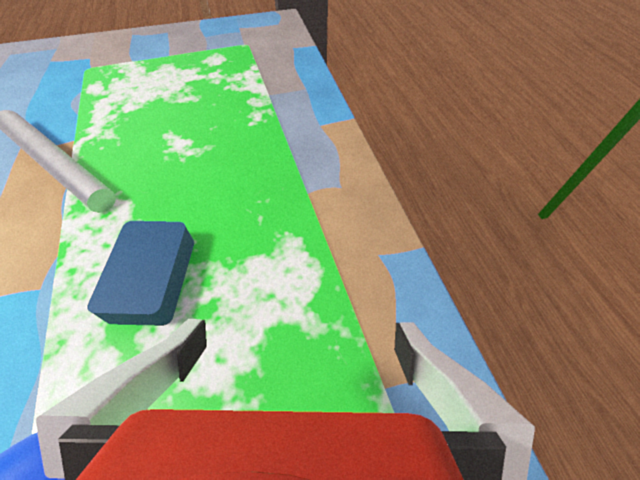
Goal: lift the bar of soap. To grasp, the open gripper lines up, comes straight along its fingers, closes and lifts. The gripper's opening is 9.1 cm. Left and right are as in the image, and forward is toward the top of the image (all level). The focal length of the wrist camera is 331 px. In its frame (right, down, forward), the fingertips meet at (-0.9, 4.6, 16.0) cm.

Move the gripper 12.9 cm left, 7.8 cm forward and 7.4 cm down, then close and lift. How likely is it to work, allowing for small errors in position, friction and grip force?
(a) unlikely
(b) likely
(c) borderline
b

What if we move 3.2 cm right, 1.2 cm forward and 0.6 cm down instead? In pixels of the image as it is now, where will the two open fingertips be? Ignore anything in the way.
(276, 313) and (451, 316)

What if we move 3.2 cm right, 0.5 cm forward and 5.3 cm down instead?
(283, 353) and (428, 355)

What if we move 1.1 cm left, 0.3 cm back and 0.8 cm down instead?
(188, 344) and (370, 347)

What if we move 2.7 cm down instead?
(220, 348) and (385, 351)
